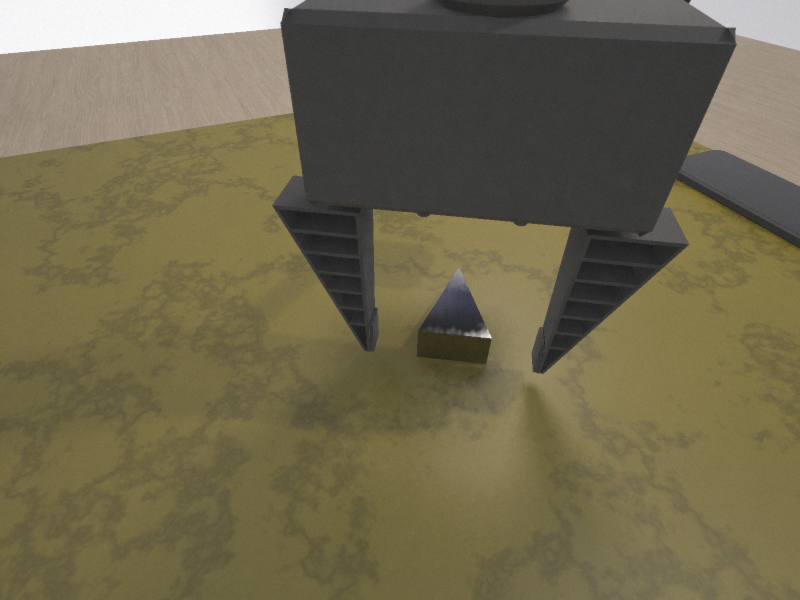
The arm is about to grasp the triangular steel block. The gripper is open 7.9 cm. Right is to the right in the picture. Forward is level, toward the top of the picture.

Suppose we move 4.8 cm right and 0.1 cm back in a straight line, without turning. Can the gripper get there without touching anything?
No
